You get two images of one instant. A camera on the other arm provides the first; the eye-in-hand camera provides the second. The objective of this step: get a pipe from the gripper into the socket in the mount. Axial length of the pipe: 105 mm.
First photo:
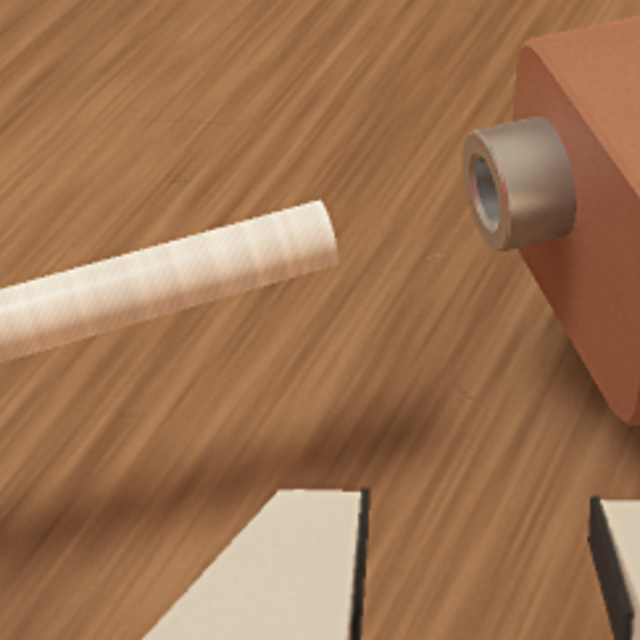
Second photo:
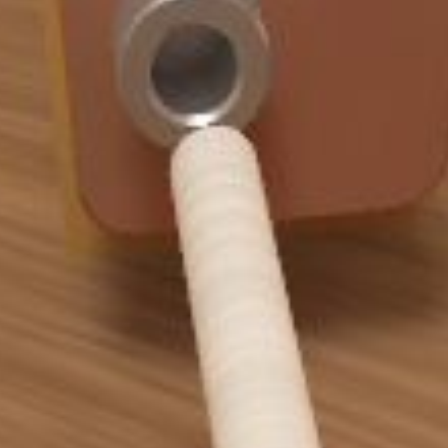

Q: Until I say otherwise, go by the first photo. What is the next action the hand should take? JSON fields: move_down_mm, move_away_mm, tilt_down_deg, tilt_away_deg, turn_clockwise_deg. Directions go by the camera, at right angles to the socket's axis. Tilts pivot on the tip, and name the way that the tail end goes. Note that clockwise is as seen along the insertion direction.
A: {"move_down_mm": -0.5, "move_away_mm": -0.5, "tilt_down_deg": -3, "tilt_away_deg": -2, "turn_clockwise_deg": 0}
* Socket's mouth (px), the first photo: (483,192)
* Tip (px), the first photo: (328,232)
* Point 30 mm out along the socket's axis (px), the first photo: (263,243)
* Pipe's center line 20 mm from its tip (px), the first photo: (175,276)
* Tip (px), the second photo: (213,169)
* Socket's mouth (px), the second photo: (194,73)
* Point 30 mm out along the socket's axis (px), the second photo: (221,202)
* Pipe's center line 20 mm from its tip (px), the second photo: (234,280)
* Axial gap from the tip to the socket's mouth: 21.5 mm
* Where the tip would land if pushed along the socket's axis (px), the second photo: (195,80)
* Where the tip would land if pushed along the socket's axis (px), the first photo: (483,195)
